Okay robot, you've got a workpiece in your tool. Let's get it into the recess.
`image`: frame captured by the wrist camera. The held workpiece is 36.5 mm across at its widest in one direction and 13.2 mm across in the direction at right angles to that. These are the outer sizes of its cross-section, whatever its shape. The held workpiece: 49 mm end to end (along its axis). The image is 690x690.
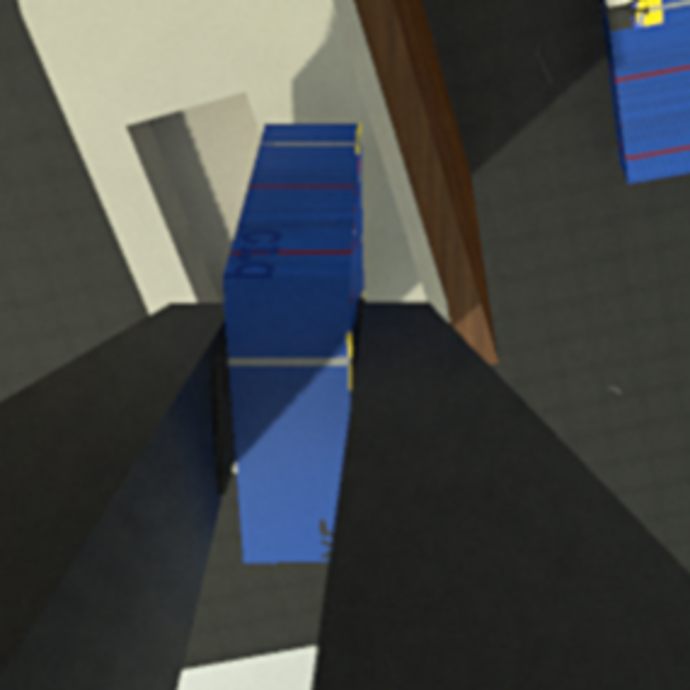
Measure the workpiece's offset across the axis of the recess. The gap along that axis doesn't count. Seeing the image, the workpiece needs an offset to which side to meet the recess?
The left

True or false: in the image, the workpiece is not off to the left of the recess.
True

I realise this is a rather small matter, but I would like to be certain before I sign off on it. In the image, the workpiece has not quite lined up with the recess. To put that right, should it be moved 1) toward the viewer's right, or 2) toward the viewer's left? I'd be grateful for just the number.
2

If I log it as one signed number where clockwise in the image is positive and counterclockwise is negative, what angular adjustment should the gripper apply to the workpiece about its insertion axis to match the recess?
-16°

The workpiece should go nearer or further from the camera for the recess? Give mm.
Further, 5.2 mm.

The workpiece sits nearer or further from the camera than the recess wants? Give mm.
Nearer, 5.2 mm.

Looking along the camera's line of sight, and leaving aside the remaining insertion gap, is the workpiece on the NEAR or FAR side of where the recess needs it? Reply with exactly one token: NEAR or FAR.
NEAR
